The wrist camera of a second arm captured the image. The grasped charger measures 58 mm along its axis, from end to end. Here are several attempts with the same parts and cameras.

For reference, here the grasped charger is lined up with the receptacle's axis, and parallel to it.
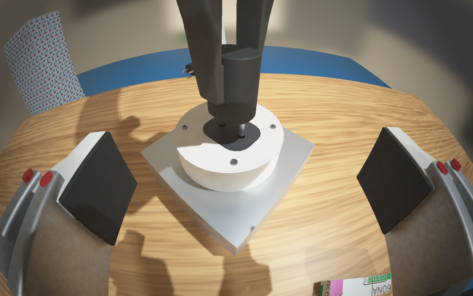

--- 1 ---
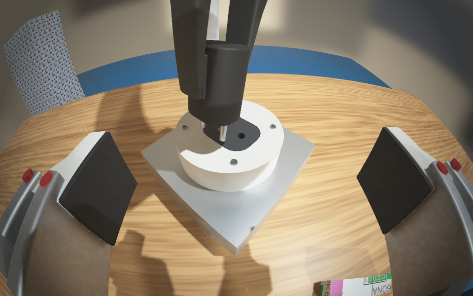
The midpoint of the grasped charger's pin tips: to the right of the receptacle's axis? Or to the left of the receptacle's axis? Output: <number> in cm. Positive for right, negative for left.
-1.34
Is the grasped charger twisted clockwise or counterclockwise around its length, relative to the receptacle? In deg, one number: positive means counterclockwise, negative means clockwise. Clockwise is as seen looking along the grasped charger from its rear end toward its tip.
0.0
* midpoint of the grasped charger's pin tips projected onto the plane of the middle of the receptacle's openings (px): x=213, y=140
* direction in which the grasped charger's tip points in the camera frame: [-0.13, 0.75, 0.65]
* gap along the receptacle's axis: 0.68 cm

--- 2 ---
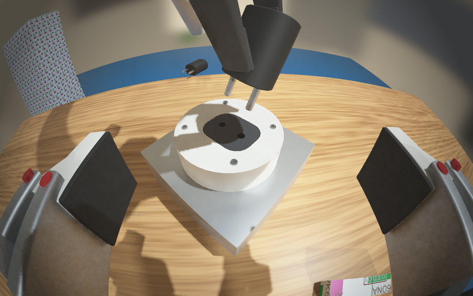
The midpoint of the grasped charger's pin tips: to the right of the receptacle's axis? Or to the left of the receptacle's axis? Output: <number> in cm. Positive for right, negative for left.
0.36
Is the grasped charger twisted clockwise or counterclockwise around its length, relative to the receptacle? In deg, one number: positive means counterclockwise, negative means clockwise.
-3.4
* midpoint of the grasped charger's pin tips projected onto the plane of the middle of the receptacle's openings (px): x=236, y=133
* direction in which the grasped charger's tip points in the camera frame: [-0.35, 0.76, 0.55]
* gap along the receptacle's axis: 2.67 cm

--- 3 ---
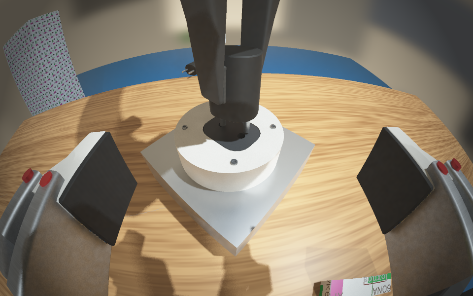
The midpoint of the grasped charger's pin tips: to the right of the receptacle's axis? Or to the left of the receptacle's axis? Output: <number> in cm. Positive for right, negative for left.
0.22
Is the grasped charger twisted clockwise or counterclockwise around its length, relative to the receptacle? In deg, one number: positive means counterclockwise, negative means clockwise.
16.5
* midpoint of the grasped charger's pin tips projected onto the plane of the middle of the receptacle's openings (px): x=234, y=129
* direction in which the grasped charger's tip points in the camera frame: [0.00, 0.70, 0.71]
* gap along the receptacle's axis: 0.06 cm
